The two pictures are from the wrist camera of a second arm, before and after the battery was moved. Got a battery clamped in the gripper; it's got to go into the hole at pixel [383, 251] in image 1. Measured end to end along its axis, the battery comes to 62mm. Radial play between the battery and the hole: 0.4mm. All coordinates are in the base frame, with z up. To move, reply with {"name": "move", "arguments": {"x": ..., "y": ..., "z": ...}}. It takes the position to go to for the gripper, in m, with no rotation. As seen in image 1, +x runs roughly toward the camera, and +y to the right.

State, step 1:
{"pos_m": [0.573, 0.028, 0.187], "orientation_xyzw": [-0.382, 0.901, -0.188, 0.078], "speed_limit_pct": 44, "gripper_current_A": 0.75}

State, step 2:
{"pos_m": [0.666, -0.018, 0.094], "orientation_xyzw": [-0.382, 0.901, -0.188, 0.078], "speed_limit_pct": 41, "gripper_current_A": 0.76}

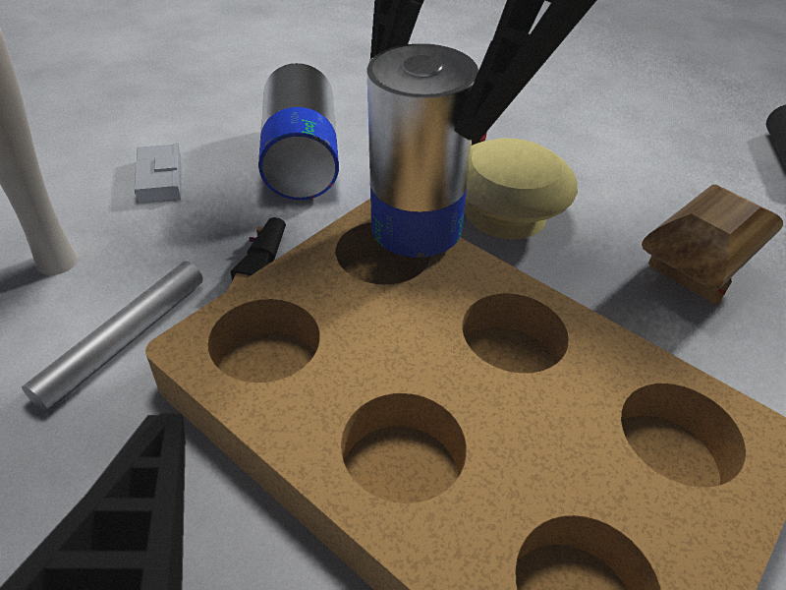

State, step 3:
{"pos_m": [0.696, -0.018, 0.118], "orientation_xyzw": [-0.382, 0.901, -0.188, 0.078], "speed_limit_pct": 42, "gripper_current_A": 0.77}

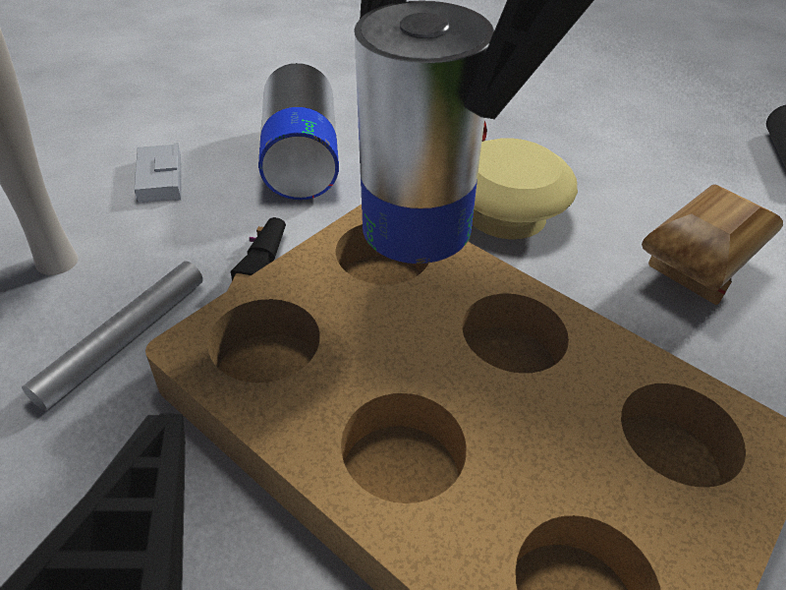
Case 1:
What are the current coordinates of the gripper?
[0.696, -0.018, 0.118]
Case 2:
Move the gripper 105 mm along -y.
{"name": "move", "arguments": {"x": 0.696, "y": -0.123, "z": 0.118}}
